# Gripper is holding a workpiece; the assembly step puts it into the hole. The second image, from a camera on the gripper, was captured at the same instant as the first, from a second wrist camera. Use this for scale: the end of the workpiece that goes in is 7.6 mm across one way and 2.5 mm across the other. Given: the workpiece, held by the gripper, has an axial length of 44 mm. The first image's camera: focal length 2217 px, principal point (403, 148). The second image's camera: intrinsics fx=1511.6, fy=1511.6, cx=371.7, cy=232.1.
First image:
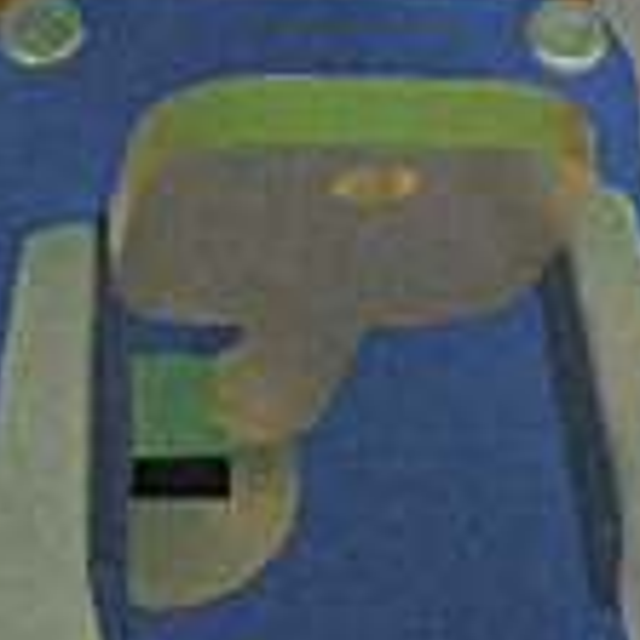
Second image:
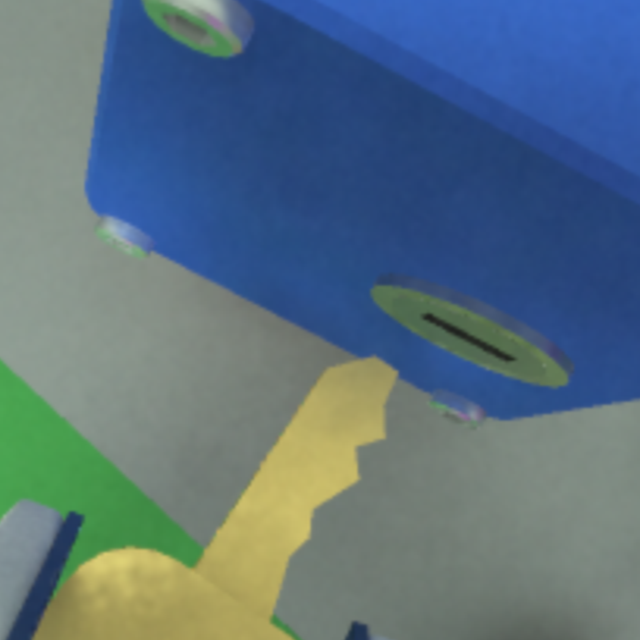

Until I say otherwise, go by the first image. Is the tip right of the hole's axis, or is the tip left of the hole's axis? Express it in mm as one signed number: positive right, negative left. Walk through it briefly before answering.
Tip at (243, 425), hole at (166, 477)
Gap along the axis ≈ 4.9 mm
Pushed straight in, it lands at (241, 449)
Its miss has a component of 73.8 px right
Scale that way ≈ 15.3 px/mm
Offset = 73.8 / 15.3 = 4.8 mm
Answer: +4.8

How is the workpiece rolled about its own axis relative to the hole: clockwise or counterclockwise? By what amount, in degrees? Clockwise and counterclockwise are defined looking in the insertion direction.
Counterclockwise, 3 degrees

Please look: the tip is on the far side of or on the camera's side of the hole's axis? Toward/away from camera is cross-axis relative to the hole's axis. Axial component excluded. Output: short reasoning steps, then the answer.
The first image: tip at (243, 425), hole at (166, 477)
The second image: tip at (383, 365), hole at (468, 337)
Let g be the gap along the axis, d the offset away from the first image's camera, and s the offset to the right in the first image
s ≈ 4.8 mm
In the first image it looks 3.2 mm out along the axis: 0.31 g + 0.95 d - 0.05 s = 3.2
In the second image it looks 4.9 mm out along the axis: 0.98 g + 0.2 d - 0.05 s = 4.9
Solving: g = 4.8 mm, d = 2.0 mm
Answer: Far side

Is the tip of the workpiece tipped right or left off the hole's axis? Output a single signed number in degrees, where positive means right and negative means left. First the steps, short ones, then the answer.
Tip at (243, 425)
30 mm back along its center line: (334, 235)
If it were straight, that would be at (260, 235)
The difference has a component of 74.2 px right
At about 19.24 px/mm, that's 74.2 / 19.24 = 3.9 mm
Its rear end leans asin(3.9 / 30) = 7° that way, so its tip points left
Answer: -7
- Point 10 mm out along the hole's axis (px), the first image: (166, 427)
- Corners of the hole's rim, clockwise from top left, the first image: (104, 456), (229, 455), (229, 499), (103, 500)
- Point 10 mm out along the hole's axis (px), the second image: (416, 450)
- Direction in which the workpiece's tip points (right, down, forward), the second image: [0.54, -0.80, 0.25]
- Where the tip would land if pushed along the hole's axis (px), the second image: (409, 312)
